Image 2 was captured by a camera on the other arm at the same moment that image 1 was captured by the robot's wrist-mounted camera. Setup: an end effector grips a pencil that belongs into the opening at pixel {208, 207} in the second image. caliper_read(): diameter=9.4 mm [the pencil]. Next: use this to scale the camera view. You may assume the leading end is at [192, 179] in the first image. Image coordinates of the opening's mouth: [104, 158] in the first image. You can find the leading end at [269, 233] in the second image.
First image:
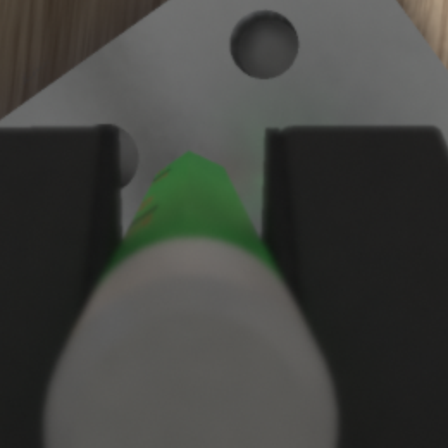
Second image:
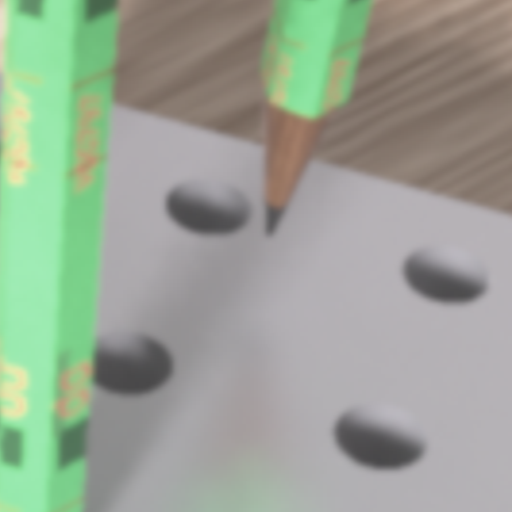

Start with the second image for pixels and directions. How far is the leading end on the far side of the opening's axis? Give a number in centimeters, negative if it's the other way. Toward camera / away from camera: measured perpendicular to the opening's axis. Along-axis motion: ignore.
-1.16
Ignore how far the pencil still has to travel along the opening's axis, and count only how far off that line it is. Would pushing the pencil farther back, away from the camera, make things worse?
No
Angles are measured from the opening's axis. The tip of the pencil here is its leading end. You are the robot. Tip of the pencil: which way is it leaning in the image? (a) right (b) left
b
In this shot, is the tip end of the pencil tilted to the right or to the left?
It's tilted to the left.
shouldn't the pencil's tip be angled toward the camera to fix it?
yes
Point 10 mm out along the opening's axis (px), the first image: [92, 162]
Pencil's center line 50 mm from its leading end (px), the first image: [191, 209]
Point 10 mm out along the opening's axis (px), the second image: [216, 137]
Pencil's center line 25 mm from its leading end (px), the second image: [310, 57]
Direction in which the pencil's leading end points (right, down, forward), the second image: [-0.18, 0.59, 0.79]
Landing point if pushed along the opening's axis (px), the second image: [262, 281]
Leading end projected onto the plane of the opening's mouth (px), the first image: [196, 176]
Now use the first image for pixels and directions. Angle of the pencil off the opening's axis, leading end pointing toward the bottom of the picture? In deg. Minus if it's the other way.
0
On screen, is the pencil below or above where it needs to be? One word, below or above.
below
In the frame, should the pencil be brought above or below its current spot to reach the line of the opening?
Above
